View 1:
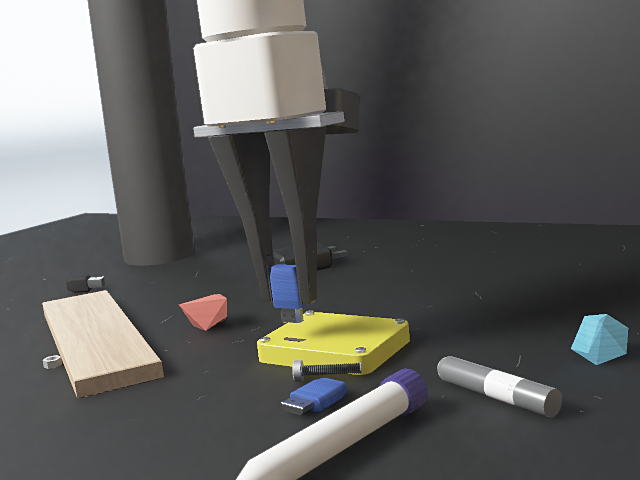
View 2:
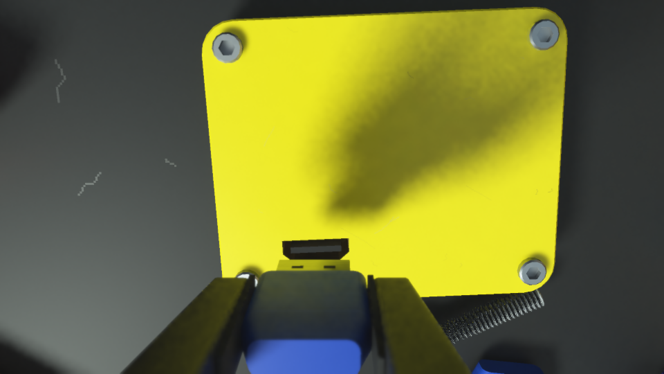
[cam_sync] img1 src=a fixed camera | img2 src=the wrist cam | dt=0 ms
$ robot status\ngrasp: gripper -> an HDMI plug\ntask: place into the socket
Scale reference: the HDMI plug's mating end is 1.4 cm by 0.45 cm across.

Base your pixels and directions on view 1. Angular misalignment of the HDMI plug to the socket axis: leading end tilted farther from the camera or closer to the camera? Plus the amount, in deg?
1° closer

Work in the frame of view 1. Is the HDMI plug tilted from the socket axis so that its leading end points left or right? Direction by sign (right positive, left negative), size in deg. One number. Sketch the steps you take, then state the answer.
Leading end at [291, 321]
30 mm back along its center line: [285, 271]
If it were straight, that would be at [286, 271]
The difference has a component of 1.1 px left
At about 1.75 px/mm, that's 1.1 / 1.75 = 0.6 mm
Its back end leans asin(0.6 / 30) = 1° that way, so its leading end points right
Final answer: 1

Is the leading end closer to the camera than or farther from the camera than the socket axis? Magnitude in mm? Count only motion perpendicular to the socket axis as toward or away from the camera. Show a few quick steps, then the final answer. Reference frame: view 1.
View 1: leading end at [291, 321], socket at [293, 339]
View 2: leading end at [314, 269], socket at [315, 250]
Let g be the gap along the axis, d the offset away from view 1's camera, and s the offset to the right in view 1
s ≈ -0.1 mm
In view 1 it looks 10.4 mm out along the axis: 0.95 g + 0.33 d = 10.4
In view 2 it looks 3.8 mm out along the axis: 0.34 g - 0.72 d - 0.6 s = 3.8
Solving: g = 11.0 mm, d = 0.0 mm
Final answer: 0.0 mm

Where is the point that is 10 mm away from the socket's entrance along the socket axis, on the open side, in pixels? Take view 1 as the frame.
[292, 323]

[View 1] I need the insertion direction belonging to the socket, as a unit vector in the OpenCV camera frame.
[0.10, 0.97, 0.21]

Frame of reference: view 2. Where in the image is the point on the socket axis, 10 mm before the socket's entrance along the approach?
[315, 267]

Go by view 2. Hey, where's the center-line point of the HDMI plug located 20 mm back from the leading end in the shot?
[309, 315]

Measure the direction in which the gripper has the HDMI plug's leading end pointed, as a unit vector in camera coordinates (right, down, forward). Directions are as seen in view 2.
[0.01, -0.23, 0.97]

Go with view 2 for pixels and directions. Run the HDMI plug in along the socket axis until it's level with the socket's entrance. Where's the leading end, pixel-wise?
[315, 250]

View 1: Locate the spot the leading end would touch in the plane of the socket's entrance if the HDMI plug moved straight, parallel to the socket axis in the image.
[293, 339]

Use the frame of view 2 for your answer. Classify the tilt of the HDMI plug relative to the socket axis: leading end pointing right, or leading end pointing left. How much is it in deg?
2° right
